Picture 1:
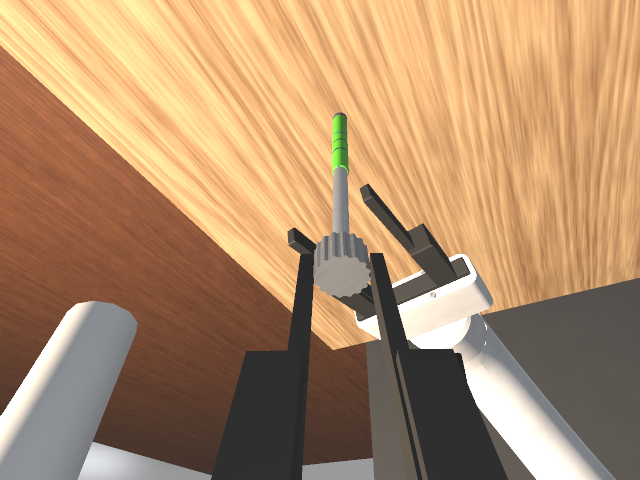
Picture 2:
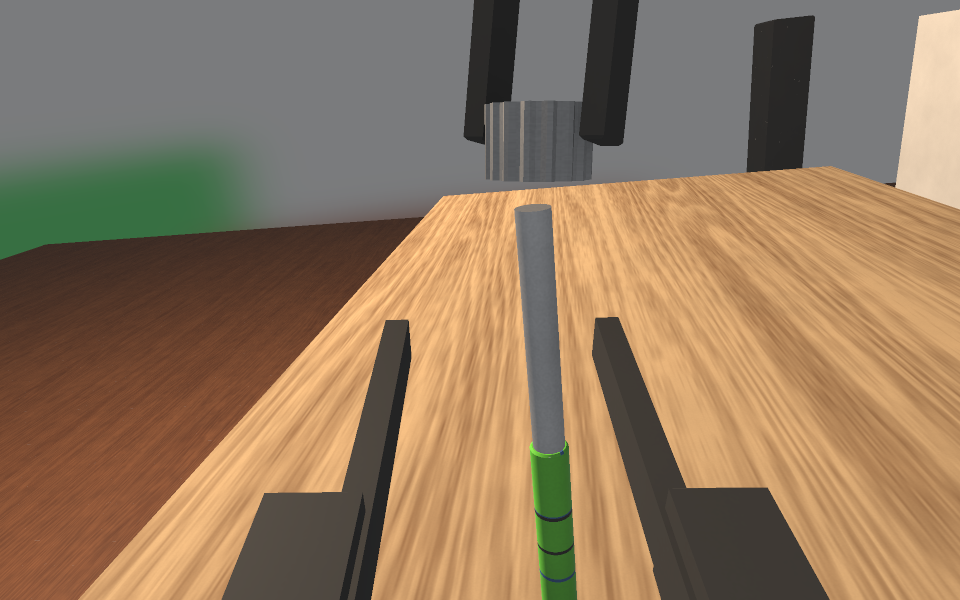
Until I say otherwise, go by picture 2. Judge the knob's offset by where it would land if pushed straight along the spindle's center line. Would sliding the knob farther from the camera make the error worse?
Yes
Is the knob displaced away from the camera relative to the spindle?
Yes
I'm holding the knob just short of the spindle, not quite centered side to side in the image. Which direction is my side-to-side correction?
Leftward.
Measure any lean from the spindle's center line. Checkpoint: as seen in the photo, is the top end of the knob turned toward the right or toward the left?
right
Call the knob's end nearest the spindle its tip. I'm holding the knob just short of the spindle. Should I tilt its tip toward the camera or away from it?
Away from the camera.
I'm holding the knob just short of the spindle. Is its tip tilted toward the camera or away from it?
Toward the camera.
